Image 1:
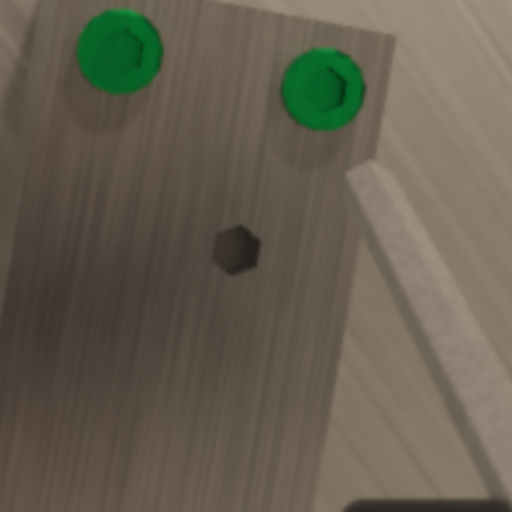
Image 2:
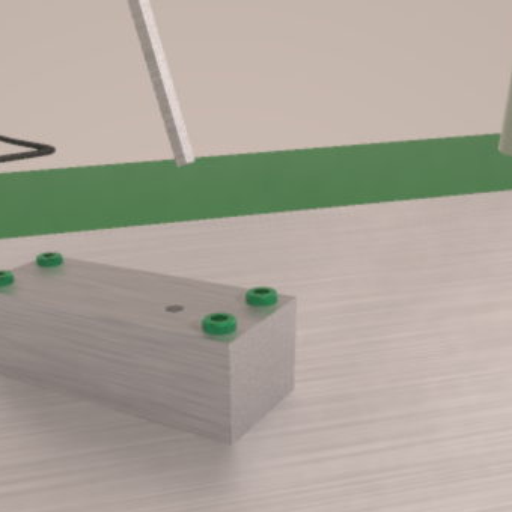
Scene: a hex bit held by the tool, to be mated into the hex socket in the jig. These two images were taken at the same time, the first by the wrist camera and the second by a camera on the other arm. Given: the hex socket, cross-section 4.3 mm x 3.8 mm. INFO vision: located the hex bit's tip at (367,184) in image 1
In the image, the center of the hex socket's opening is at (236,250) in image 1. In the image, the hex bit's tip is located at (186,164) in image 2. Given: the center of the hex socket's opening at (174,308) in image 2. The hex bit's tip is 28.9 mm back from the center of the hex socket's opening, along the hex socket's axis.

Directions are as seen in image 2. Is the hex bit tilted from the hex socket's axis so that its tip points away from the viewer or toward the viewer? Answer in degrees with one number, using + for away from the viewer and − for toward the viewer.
-10

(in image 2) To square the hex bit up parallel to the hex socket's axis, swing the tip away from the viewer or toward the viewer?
away

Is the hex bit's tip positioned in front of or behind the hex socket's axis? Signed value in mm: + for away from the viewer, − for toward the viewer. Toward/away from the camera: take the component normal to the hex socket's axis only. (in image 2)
-6.6

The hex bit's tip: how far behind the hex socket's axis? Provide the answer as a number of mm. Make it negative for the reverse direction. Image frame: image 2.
-6.6

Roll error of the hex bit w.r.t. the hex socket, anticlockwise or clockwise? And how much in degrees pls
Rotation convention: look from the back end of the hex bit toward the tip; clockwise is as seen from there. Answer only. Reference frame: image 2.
anticlockwise, 11°

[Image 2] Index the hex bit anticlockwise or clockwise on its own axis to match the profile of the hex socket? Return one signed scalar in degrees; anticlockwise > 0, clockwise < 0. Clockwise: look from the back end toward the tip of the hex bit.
-11

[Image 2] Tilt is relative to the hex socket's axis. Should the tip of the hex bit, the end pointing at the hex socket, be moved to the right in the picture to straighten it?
No

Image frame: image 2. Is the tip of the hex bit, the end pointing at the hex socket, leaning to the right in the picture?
Yes
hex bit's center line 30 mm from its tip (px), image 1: (467,373)
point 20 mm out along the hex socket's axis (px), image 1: (281,272)
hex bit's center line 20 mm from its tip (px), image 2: (148,37)
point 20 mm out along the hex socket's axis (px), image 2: (166,209)
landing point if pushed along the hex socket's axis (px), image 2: (195,319)
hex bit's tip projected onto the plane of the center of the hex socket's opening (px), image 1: (286,168)

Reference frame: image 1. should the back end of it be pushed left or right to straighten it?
right

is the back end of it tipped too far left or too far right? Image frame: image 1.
left
